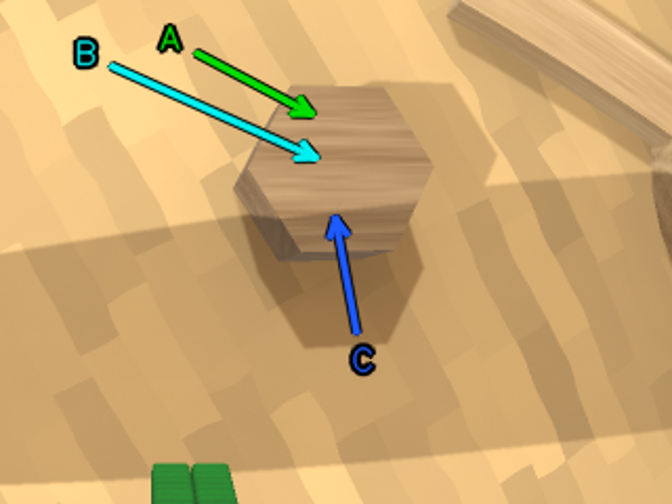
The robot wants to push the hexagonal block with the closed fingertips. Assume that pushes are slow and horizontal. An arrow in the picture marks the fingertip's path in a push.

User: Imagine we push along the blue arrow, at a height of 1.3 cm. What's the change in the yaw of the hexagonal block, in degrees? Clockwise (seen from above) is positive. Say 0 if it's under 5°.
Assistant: 0

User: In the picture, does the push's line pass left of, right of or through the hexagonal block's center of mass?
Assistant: Through it

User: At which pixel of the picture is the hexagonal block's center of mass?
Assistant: [329, 177]

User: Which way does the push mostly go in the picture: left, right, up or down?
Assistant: up

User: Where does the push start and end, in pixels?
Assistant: From [356, 332] to [335, 218]
